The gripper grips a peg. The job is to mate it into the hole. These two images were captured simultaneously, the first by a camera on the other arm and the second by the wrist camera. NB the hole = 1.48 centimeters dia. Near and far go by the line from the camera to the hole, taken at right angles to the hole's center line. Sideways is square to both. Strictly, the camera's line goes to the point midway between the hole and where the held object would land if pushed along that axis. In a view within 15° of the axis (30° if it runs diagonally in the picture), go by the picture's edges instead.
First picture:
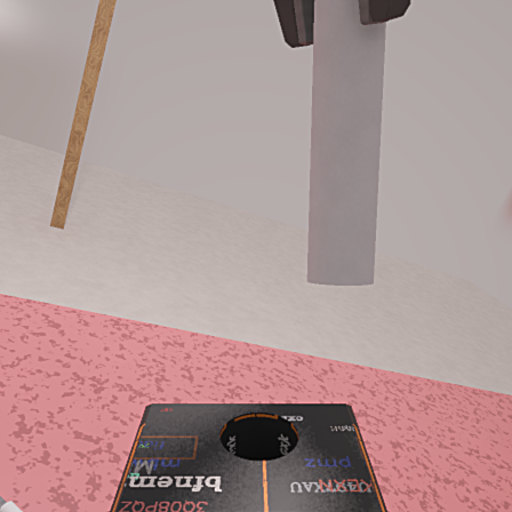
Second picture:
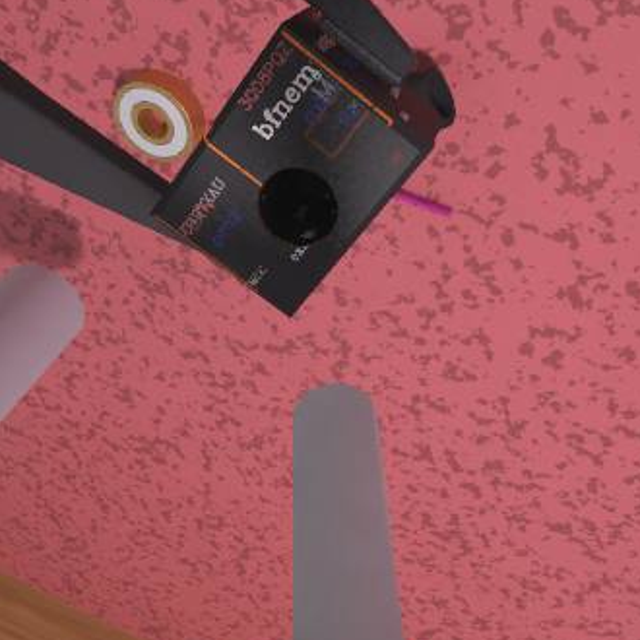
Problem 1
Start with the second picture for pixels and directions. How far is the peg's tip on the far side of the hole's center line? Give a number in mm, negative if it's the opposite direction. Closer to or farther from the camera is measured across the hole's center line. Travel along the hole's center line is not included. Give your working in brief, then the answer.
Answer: The second picture: leading end at (334, 416), hole at (297, 207)
The first picture: leading end at (339, 282), hole at (259, 435)
Let g be the gap along the axis, d the offset away from the second picture's camera, and s the offset to the right in the second picture
s ≈ 19.3 mm
In the second picture it looks 27.6 mm out along the axis: 0.36 g + 0.92 d - 0.16 s = 27.6
In the first picture it looks 32.8 mm out along the axis: 0.8 g + 0.2 d + 0.57 s = 32.8
Solving: g = 21.0 mm, d = 25.2 mm
Final answer: 25.2
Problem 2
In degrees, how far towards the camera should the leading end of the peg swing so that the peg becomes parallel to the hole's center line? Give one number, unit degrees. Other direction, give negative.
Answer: -5
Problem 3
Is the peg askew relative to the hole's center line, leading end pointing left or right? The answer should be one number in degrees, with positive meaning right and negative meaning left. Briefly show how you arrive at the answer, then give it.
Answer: Leading end at (334, 416)
30 mm back along its center line: (343, 555)
If it were straight, that would be at (304, 531)
The difference has a component of 45.8 px right
At about 7.02 px/mm, that's 45.8 / 7.02 = 6.5 mm
Its back end leans asin(6.5 / 30) = 13° that way, so its leading end points left
Final answer: -13
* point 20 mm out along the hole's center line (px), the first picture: (260, 338)
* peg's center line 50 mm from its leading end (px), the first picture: (349, 38)
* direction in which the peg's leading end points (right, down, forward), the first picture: [-0.01, 0.99, 0.15]
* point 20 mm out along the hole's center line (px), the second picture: (274, 247)
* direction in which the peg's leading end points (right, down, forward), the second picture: [-0.07, -0.57, 0.82]
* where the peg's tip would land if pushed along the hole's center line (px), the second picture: (350, 358)
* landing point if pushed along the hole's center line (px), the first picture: (333, 366)
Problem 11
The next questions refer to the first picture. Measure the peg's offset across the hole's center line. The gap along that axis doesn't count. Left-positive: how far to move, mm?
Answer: 14.7 mm
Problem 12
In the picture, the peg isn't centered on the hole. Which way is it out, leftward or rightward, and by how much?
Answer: Rightward, 14.7 mm
